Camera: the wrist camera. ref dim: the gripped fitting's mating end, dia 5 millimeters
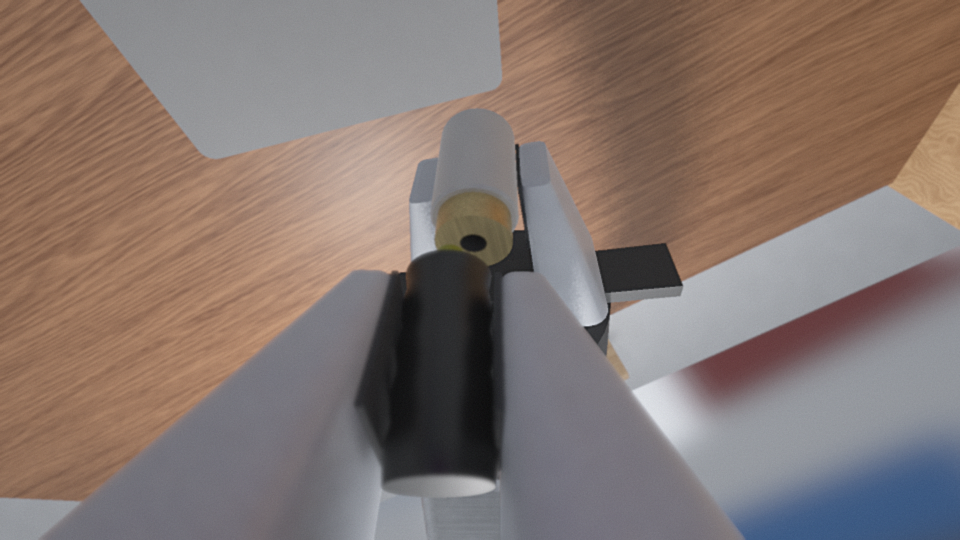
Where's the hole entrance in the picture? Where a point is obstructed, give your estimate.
[473, 243]
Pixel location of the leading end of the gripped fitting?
[450, 253]
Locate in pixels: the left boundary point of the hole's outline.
[459, 242]
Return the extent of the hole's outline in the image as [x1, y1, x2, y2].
[459, 234, 487, 252]
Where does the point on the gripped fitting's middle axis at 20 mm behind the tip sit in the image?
[445, 356]
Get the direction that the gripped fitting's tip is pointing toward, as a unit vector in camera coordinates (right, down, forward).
[-0.02, -0.77, 0.64]
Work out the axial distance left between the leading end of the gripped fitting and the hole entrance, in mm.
6.1
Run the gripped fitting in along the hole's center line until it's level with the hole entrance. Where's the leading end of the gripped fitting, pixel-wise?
[452, 228]
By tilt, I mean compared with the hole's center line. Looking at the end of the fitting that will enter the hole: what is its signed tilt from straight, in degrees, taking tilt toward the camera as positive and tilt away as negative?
-2°
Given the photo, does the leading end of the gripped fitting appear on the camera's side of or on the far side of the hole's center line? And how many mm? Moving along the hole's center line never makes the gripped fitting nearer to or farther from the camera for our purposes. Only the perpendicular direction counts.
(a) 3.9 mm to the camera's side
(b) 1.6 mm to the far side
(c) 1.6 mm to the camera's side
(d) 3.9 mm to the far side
a
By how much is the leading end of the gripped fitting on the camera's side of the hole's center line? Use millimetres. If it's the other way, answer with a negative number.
3.9
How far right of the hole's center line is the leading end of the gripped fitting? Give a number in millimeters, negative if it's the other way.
-4.2
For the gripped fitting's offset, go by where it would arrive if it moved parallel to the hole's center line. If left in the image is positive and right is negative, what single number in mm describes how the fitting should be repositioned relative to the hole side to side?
-4.2 mm
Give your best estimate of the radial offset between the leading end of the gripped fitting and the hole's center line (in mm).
5.7
